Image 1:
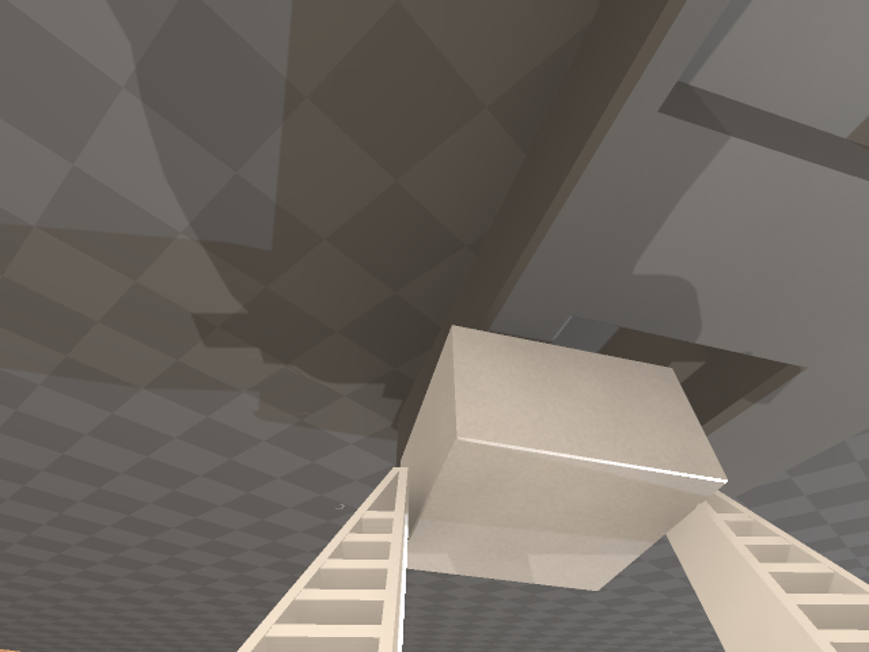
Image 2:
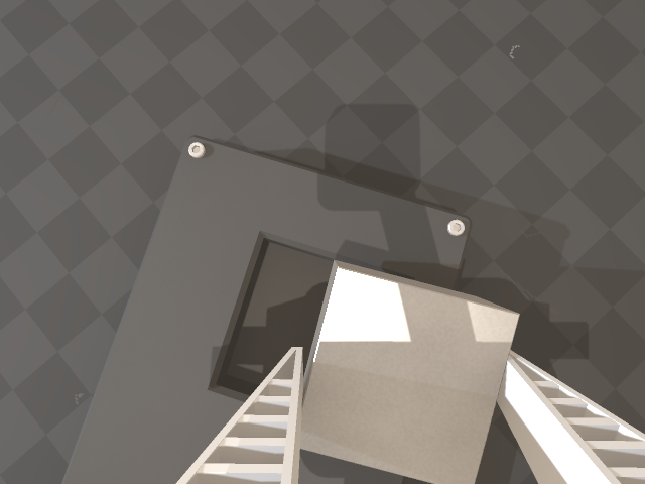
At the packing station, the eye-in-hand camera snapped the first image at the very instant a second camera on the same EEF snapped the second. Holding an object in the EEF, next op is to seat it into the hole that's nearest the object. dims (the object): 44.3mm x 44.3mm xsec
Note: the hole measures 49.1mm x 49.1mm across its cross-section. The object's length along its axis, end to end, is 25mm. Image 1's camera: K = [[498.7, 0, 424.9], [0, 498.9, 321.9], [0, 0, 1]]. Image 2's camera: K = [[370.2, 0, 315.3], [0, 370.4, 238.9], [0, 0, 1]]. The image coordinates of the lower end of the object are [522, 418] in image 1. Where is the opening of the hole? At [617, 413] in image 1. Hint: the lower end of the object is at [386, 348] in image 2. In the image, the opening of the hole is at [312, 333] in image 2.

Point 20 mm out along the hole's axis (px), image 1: [642, 500]
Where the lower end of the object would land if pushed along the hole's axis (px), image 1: [520, 403]
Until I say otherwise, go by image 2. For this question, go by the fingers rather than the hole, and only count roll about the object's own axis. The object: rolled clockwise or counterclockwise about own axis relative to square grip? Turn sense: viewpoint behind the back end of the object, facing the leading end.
Clockwise
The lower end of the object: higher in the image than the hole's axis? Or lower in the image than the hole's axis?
Lower
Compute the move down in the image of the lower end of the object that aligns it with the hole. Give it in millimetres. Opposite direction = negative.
-4.1
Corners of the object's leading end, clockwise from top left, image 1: [451, 323], [671, 366], [573, 486], [400, 459]
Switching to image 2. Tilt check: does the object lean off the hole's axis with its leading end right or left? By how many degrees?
0°
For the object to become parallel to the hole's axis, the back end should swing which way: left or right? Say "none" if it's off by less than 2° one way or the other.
none
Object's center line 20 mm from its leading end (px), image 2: [400, 373]
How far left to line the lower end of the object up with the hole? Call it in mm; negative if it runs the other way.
22.5
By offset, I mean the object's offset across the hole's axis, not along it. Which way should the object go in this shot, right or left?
It should go left.
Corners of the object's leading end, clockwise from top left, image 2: [334, 259], [476, 296], [438, 437], [297, 400]
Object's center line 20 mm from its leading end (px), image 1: [537, 504]
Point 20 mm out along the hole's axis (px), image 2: [311, 343]
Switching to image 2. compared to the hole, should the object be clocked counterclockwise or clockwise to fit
clockwise
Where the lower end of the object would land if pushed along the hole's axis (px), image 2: [384, 346]
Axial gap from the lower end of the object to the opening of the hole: 3.8 mm
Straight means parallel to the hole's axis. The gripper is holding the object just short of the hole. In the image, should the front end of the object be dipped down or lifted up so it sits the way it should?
down
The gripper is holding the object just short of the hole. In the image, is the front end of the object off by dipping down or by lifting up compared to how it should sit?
up
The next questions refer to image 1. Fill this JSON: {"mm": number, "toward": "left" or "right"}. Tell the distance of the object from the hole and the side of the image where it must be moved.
{"mm": 20.2, "toward": "right"}
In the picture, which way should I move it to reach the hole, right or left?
right
